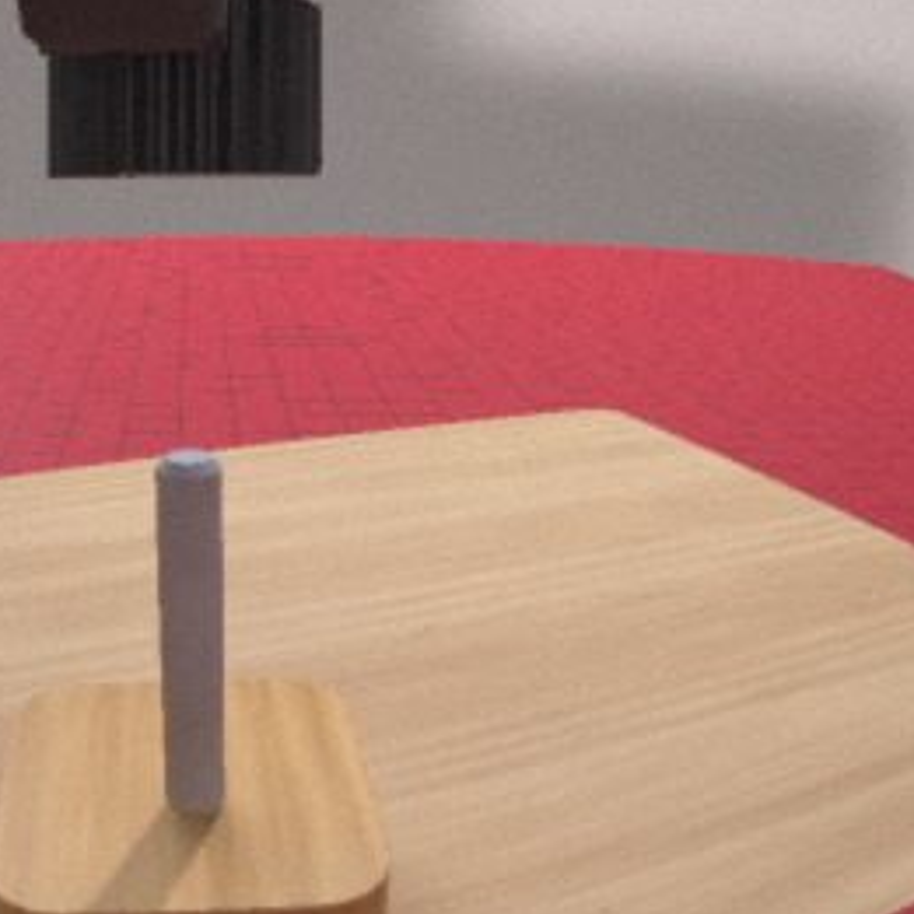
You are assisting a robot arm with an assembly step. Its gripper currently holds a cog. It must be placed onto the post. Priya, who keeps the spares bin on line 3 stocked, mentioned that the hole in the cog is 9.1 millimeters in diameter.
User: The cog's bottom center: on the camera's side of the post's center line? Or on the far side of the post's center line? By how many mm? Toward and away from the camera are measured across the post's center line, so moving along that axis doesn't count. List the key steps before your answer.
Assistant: Bottom at (184, 175), post at (188, 456)
Gap along the axis ≈ 30.2 mm
Pushed straight on, it lands at (186, 472)
Its miss has a component of 15.5 px towards the camera
Scale that way ≈ 2.99 px/mm
Offset = 15.5 / 2.99 = 5.2 mm
Answer: 5.2 mm to the camera's side

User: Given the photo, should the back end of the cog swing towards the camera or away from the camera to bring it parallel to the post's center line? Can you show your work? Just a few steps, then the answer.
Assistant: If it were straight, the cog would be seen about 86° from end-on
It's seen about 91° from end-on
Its back end leans 91 - 86 = 5° away from the camera, so its bottom points towards the camera
Answer: towards
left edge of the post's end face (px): (165, 456)
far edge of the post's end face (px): (188, 449)
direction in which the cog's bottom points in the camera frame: [-0.01, 0.95, 0.31]
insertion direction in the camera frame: [-0.01, 0.92, 0.40]
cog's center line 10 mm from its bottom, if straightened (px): (184, 72)
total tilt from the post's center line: 5°
